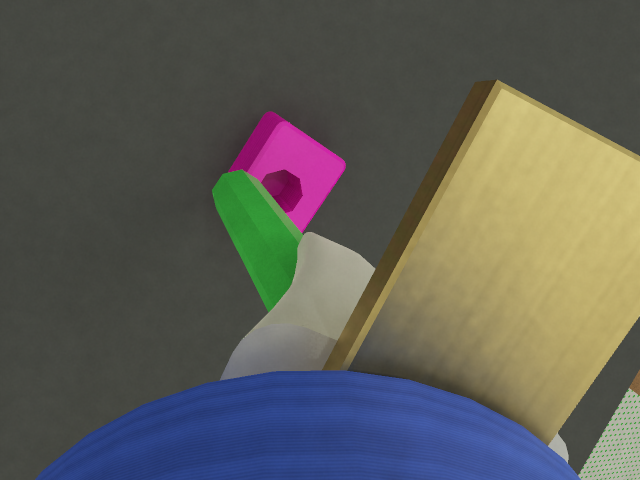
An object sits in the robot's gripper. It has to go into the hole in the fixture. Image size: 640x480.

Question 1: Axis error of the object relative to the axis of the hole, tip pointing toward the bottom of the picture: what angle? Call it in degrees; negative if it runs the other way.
-1
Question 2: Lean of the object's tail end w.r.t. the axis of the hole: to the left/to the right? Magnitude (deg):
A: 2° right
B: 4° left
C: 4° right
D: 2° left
A
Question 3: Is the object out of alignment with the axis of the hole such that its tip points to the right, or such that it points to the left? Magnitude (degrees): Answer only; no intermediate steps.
left, 2°
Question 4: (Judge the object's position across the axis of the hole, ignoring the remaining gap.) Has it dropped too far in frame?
No
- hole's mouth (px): (279, 193)
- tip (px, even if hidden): (236, 192)
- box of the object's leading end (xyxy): [214, 171, 257, 213]
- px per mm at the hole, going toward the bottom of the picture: 1.9
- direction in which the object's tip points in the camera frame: [-0.37, -0.42, 0.83]
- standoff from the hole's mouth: 10.3 mm
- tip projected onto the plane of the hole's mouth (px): (232, 185)
